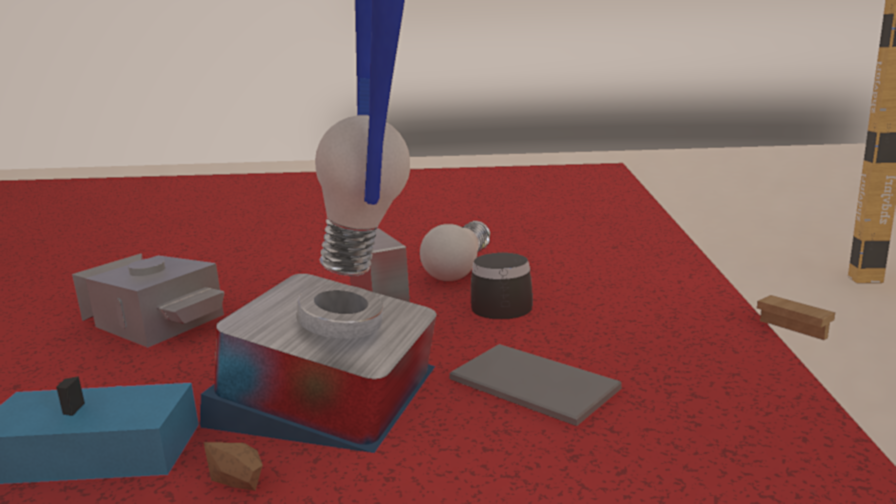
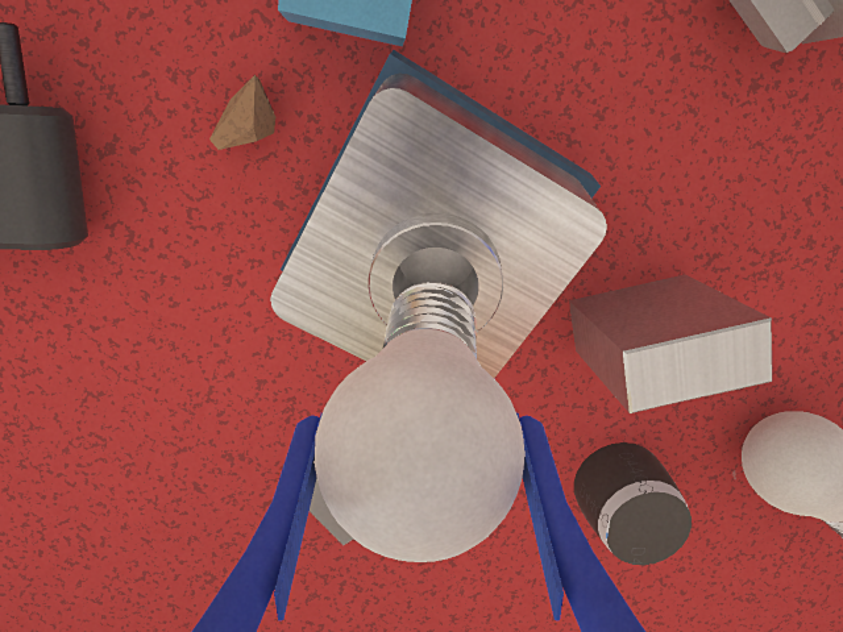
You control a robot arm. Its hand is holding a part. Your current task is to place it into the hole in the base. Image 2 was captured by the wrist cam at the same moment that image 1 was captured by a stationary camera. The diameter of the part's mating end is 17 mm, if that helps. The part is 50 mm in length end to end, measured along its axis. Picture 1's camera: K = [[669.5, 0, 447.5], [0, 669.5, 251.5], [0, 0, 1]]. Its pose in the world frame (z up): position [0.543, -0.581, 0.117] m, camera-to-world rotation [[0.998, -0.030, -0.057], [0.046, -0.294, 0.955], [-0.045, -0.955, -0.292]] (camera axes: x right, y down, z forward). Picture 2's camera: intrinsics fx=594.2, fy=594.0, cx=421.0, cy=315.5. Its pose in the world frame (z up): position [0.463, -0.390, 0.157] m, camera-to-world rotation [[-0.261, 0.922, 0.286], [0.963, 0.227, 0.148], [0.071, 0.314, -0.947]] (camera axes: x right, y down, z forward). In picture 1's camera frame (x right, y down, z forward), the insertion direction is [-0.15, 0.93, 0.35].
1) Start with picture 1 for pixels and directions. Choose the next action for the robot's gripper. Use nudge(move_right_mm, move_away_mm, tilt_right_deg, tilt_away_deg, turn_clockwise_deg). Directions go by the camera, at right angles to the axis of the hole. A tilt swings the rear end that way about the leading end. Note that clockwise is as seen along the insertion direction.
nudge(0.1, 0.3, -4, 2, 0)
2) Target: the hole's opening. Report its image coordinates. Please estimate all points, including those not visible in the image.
(341, 301)
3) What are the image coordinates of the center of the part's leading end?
(344, 265)
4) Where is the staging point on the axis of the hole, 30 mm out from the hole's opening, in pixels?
(350, 218)
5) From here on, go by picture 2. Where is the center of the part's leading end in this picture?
(433, 317)
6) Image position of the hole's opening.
(435, 287)
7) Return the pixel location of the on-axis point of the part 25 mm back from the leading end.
(424, 401)
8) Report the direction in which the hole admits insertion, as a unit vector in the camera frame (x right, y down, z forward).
[0.03, -0.48, 0.88]
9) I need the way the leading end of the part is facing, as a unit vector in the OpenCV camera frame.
[0.07, -0.53, 0.85]
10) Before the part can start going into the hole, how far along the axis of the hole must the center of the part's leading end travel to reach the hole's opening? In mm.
14 mm
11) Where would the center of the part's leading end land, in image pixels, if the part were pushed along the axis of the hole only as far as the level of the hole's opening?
(434, 286)
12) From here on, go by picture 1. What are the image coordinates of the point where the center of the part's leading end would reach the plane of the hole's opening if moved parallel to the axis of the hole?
(340, 302)
